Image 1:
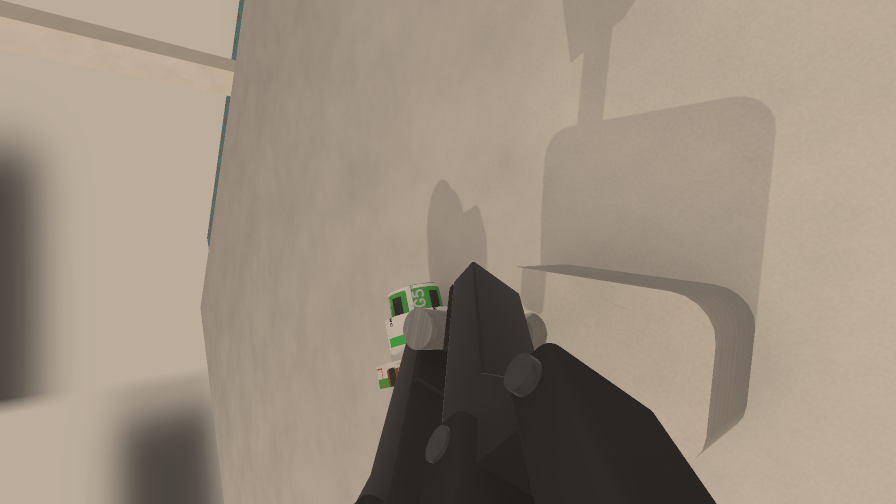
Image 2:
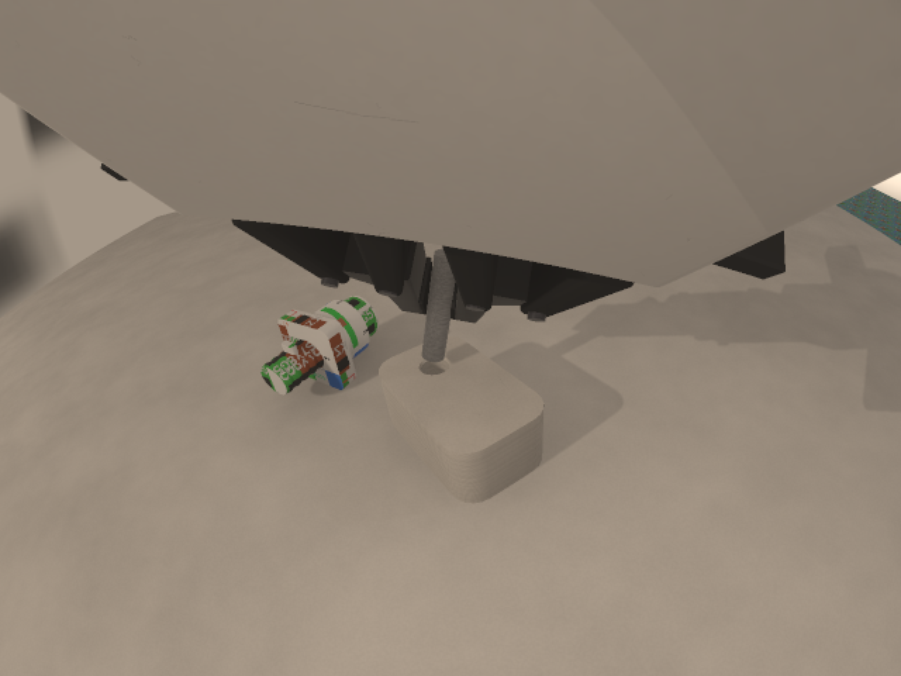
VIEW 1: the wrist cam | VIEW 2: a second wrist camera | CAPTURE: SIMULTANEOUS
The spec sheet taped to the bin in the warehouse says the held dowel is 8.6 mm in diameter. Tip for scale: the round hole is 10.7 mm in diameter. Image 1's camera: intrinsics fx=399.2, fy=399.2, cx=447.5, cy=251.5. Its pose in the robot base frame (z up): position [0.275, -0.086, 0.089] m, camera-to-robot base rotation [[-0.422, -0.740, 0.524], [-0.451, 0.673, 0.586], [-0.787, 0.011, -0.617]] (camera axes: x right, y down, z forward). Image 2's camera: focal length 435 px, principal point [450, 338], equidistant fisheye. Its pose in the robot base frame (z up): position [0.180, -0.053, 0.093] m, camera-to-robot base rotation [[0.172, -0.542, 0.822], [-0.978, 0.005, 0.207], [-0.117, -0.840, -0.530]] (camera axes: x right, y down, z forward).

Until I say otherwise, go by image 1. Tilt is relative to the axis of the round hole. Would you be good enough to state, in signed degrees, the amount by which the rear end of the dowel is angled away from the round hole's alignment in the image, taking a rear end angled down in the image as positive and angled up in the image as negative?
-7.2°
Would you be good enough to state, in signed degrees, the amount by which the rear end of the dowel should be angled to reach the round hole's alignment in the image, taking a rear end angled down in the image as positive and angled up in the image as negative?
+7.2°
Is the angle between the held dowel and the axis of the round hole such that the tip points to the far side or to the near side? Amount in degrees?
far side, 12.6 degrees
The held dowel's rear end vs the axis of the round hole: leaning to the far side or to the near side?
near side
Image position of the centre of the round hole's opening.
[530, 331]
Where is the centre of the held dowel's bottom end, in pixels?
[519, 333]
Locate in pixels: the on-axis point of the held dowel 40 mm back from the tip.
[420, 328]
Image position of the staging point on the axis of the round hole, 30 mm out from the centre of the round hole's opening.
[449, 347]
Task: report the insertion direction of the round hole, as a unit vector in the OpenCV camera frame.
[0.79, -0.01, 0.62]
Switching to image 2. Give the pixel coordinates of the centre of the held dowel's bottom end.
[433, 355]
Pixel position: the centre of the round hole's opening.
[434, 365]
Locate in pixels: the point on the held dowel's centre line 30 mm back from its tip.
[443, 283]
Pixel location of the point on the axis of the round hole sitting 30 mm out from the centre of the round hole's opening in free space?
[422, 294]
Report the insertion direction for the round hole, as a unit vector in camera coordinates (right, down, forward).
[0.12, 0.84, 0.53]
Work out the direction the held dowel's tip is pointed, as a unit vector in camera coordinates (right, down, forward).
[-0.13, 0.83, 0.55]
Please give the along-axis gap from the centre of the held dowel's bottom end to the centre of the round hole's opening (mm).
4.6 mm
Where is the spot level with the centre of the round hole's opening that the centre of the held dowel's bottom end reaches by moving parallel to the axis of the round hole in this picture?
[434, 365]
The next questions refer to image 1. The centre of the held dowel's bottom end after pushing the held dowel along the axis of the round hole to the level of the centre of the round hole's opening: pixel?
[530, 331]
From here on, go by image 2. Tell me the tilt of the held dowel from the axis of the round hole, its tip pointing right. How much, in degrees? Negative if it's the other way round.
-14.1
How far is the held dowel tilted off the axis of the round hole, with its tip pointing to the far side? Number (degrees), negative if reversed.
+3.1
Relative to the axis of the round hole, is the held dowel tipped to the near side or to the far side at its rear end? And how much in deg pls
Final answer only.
near side, 3.1 degrees
